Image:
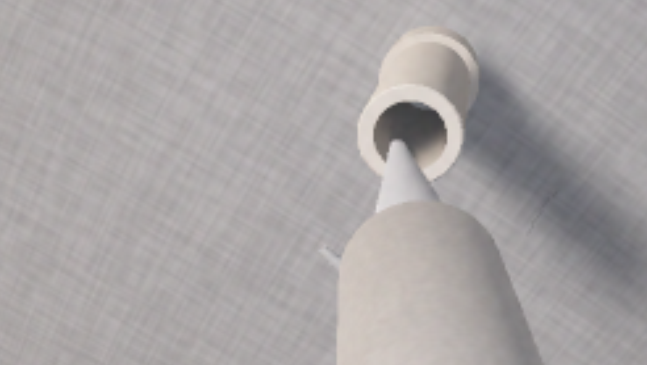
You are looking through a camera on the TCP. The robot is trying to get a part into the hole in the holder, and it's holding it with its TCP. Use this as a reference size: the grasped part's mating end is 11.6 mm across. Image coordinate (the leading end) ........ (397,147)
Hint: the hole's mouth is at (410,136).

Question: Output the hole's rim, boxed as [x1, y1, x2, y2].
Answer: [373, 100, 447, 171]

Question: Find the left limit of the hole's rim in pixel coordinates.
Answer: (373,136)

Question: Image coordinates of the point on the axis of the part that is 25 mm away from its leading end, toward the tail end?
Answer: (406,194)

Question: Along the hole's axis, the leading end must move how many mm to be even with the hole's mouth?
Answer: Can't tell exactly when looking along the axis: roughly 15 to 33 mm. A side view would settle it.

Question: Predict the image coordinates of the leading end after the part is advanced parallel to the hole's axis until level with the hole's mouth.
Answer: (409,115)

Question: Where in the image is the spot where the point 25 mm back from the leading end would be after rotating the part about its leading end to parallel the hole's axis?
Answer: (379,195)

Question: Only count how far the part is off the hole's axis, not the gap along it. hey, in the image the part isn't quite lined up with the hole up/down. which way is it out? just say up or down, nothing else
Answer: up

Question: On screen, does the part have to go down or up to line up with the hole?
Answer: Down

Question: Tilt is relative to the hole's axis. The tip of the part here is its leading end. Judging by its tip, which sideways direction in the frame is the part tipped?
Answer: Left

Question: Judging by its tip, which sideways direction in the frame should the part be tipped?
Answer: Right
